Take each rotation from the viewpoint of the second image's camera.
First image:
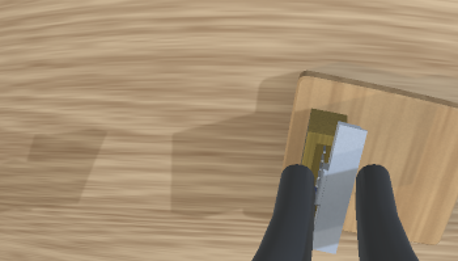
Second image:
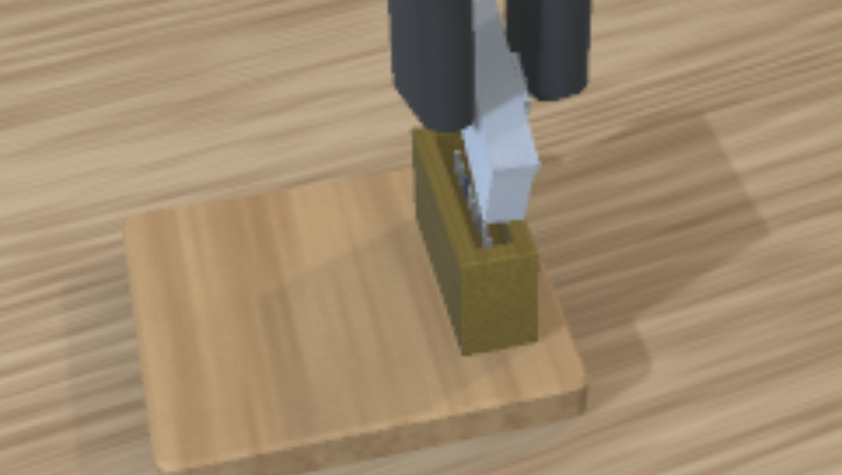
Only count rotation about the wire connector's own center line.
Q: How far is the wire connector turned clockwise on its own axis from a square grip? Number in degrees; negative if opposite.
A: +14
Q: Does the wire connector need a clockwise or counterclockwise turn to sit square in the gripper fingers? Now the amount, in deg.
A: Counterclockwise, 14°
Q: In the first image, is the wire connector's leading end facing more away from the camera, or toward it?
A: Away
